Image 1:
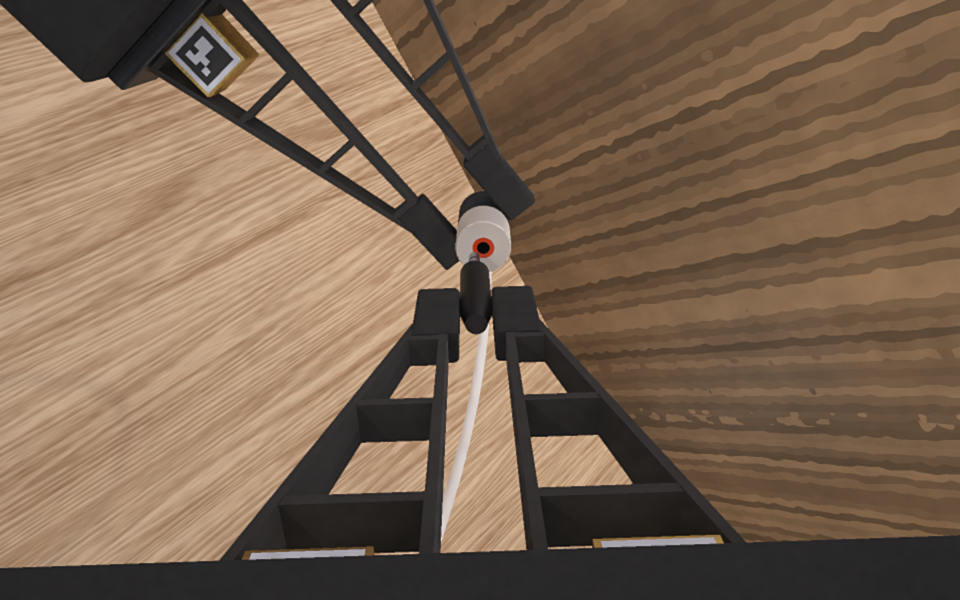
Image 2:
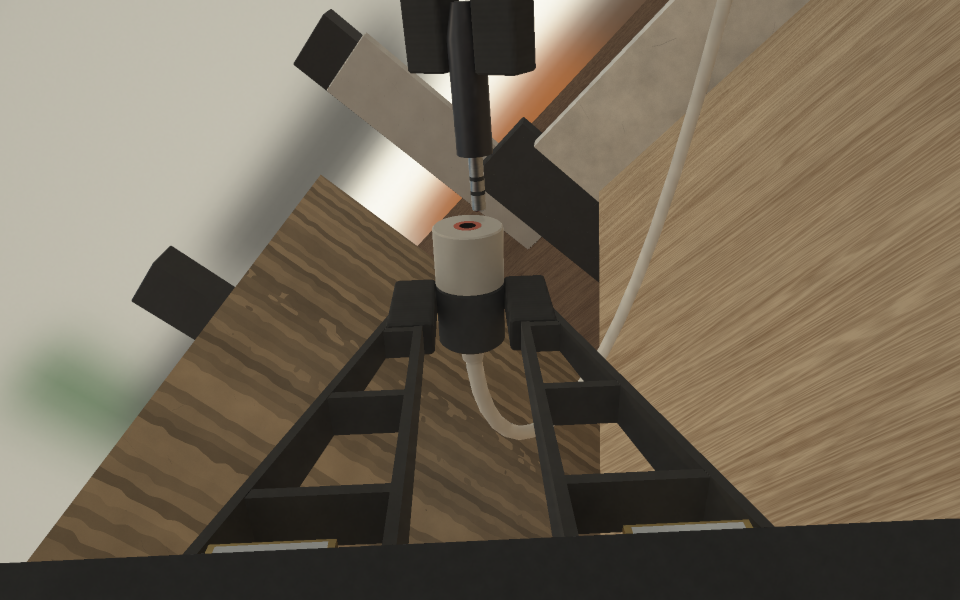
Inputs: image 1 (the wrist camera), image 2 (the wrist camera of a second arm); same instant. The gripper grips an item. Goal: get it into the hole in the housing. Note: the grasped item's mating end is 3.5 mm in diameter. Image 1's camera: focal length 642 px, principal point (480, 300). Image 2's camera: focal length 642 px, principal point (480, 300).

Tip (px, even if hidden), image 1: (474, 256)
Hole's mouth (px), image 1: (483, 247)
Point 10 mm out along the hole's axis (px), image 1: (483, 260)
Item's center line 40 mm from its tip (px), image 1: (475, 313)
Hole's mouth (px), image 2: (467, 225)
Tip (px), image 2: (479, 210)
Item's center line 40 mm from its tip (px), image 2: (465, 33)
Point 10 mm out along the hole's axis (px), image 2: (465, 186)
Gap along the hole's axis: 4.1 mm
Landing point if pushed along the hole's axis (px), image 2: (479, 226)
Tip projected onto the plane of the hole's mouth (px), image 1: (474, 251)

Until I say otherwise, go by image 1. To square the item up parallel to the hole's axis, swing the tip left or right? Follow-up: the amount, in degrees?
Right, 1 degree

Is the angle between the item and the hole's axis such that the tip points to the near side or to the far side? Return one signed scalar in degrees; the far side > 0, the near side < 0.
2

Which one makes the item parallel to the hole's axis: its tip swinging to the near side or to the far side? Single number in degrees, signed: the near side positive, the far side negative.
2

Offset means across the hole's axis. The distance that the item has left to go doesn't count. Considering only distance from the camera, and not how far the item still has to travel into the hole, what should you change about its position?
Move it closer to the camera

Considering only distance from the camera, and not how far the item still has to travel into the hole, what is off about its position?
It is too far from the camera

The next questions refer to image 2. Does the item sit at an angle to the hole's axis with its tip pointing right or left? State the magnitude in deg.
Right, 2 degrees
